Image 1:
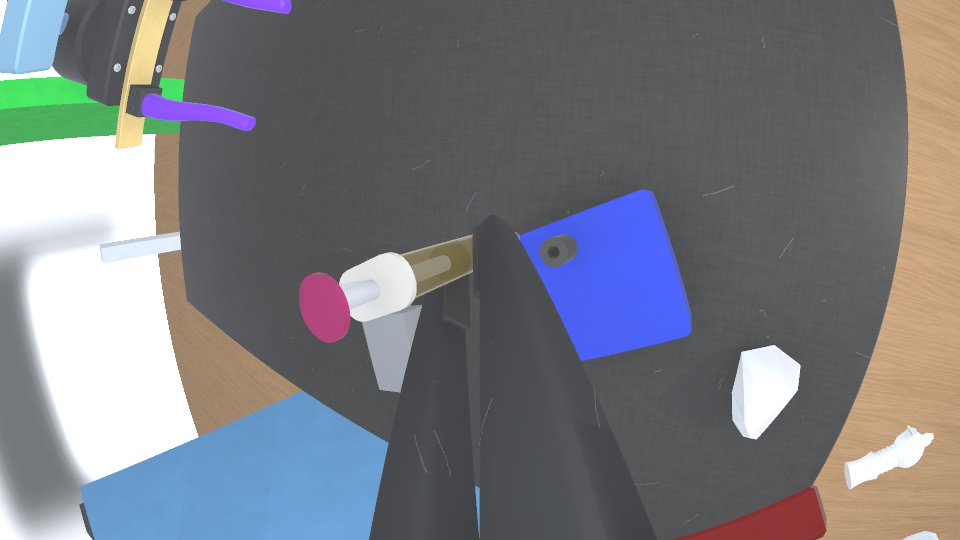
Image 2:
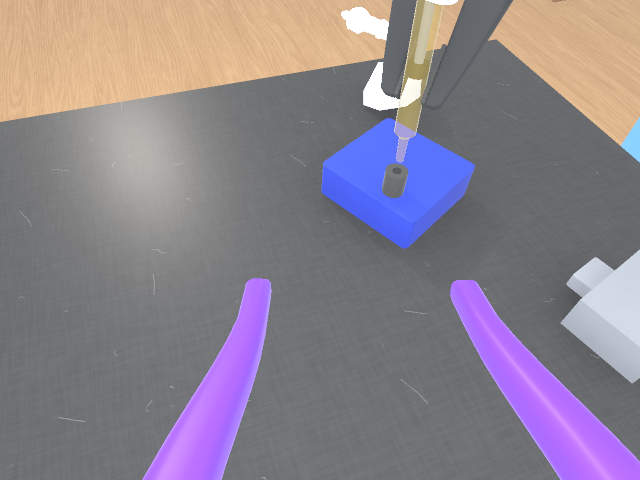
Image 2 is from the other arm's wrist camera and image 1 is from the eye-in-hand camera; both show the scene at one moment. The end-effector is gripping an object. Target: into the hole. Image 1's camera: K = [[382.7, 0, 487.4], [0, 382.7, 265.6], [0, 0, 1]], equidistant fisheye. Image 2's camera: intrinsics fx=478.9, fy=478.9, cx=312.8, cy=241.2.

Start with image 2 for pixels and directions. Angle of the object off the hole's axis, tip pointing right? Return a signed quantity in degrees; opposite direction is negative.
1
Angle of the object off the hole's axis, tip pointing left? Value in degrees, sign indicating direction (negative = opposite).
-1
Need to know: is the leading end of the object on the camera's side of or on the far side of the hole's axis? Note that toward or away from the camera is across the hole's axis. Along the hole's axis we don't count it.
Camera's side
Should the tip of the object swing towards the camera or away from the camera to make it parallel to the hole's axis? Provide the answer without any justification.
Away
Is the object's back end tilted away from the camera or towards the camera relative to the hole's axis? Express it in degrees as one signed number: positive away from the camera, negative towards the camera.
4
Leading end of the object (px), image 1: (515, 237)
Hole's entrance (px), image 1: (553, 252)
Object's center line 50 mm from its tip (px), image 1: (452, 260)
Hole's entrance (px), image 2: (397, 170)
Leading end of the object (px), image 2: (399, 160)
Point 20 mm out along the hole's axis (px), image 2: (403, 143)
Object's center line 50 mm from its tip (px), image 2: (416, 71)
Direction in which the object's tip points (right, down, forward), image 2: [-0.03, 0.69, 0.72]
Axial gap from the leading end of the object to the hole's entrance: 19 mm
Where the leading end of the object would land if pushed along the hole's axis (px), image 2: (393, 185)
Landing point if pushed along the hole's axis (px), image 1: (533, 233)
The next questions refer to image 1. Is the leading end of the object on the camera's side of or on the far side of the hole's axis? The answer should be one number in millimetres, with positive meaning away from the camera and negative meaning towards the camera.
7
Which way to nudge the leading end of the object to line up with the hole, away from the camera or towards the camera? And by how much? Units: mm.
Towards, 7 mm
